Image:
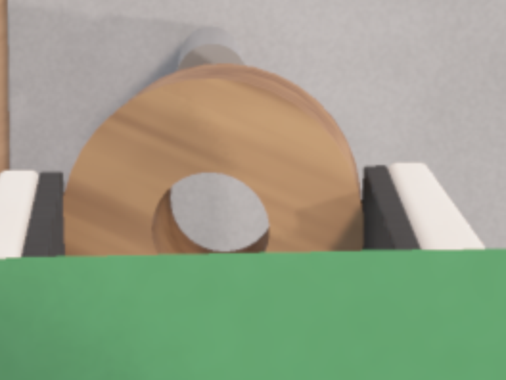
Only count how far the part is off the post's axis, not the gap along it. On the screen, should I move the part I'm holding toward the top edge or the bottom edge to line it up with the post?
top
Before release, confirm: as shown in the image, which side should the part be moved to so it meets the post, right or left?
Left
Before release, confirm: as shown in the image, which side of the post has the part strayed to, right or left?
Right
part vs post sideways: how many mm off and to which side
1 mm, right
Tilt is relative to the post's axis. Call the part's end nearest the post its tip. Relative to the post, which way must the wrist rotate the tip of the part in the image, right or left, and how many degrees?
Left, 6 degrees
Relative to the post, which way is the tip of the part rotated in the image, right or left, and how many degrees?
Right, 6 degrees
